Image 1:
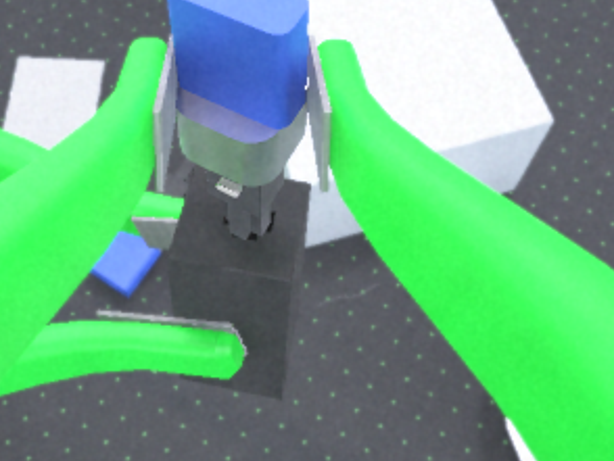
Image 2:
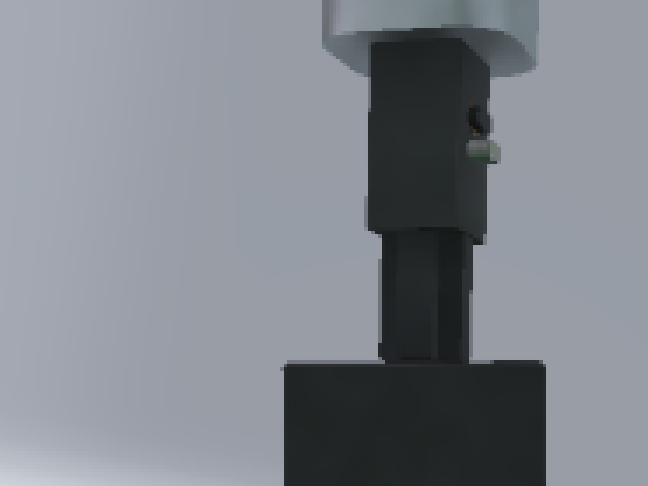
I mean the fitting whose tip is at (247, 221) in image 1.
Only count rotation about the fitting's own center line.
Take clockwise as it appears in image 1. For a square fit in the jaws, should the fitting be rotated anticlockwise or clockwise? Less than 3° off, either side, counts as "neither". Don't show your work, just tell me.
Anticlockwise
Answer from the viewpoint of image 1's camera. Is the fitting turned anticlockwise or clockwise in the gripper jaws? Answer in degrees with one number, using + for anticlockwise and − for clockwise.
-30
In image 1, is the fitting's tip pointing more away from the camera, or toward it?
Away
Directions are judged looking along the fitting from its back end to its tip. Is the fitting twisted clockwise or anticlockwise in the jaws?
Clockwise
